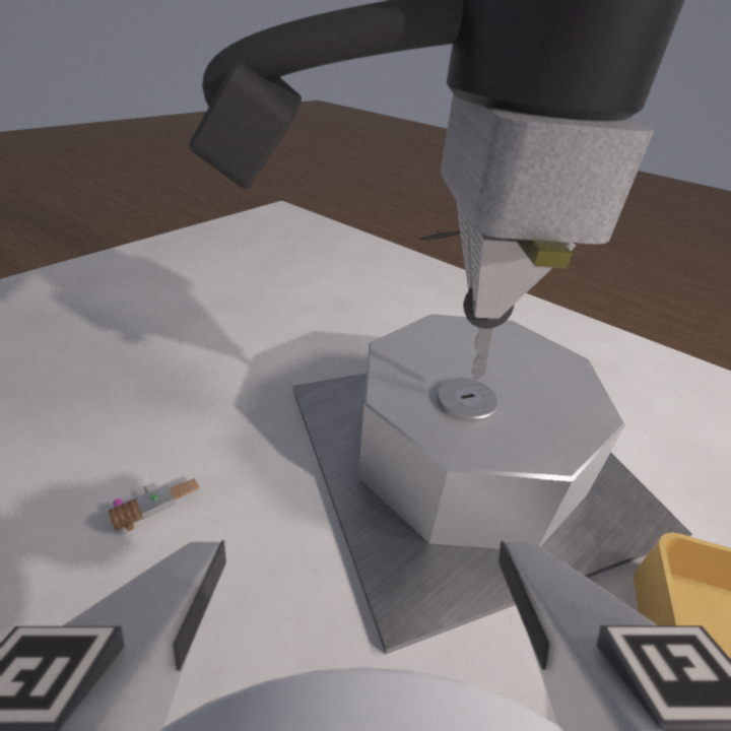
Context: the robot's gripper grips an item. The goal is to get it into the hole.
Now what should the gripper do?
Swing the item's tail end 5 degrees right and 7 degrees towards the camera, pivoting on its tip. Turn it 21 degrees counterclockwise, as seen from its tail end. Move the item 2 mm left and 1 mm away from the camera. Then guide it straight in.
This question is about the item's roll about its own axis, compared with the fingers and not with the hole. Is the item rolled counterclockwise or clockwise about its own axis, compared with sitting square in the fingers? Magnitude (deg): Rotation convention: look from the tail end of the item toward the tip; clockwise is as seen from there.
3 degrees clockwise
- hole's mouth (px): (467, 396)
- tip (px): (476, 378)
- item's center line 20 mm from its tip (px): (482, 341)
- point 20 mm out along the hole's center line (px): (476, 364)
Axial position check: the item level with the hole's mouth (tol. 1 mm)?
no
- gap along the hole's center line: 13 mm
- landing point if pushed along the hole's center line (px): (471, 398)
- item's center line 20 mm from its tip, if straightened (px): (485, 344)
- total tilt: 9 degrees
